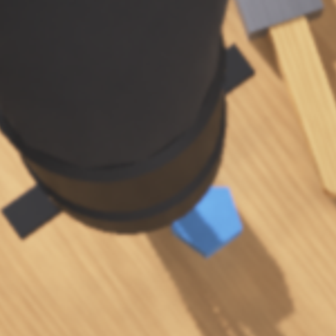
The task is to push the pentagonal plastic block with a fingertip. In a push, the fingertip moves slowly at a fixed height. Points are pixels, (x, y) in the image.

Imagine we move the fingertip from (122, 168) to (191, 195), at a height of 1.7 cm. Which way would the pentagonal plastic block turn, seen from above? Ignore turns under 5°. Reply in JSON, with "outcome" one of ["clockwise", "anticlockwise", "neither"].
{"outcome": "clockwise"}
